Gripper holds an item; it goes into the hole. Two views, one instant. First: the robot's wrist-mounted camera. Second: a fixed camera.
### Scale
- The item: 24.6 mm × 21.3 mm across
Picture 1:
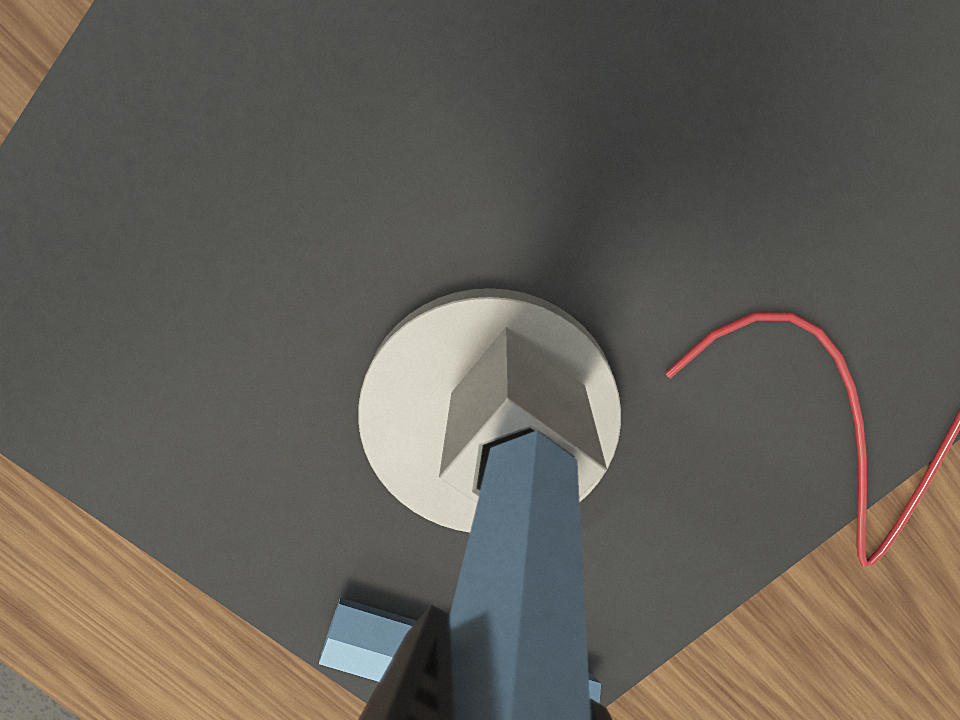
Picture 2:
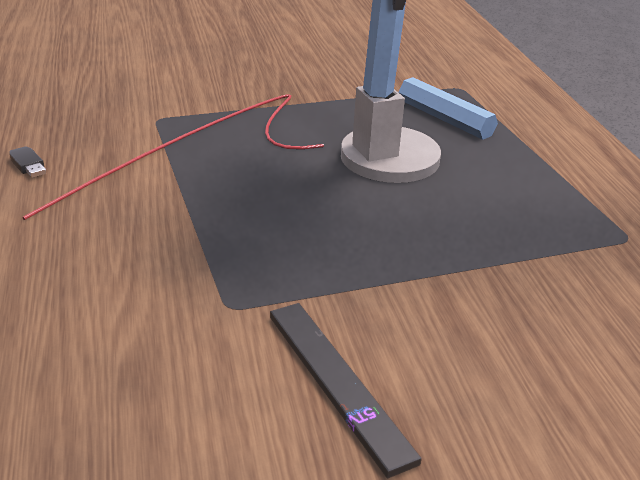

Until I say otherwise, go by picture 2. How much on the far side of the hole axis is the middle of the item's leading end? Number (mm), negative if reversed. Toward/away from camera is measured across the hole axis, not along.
0.5
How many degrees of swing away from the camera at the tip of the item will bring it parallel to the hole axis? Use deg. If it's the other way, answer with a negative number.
-8
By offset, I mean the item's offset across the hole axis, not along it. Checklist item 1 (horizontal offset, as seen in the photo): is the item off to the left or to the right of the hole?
Left
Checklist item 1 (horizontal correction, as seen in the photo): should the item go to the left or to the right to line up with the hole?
Right
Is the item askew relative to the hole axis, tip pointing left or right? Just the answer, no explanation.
Left
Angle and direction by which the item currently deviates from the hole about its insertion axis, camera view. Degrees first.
2° counterclockwise
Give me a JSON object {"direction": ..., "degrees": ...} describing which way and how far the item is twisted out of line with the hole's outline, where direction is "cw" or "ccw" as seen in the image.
{"direction": "ccw", "degrees": 2}
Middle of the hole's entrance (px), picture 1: (522, 474)
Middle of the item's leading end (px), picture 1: (530, 477)
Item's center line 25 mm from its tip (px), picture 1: (525, 525)
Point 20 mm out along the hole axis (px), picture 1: (525, 519)
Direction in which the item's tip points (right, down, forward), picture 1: [0.10, -0.26, 0.96]
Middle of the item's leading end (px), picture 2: (378, 89)
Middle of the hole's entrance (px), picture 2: (380, 92)
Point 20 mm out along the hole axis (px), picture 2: (382, 68)
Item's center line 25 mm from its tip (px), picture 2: (381, 62)
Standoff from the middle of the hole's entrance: 1.7 mm
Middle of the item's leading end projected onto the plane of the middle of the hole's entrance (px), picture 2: (378, 91)
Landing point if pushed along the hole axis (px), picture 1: (530, 473)
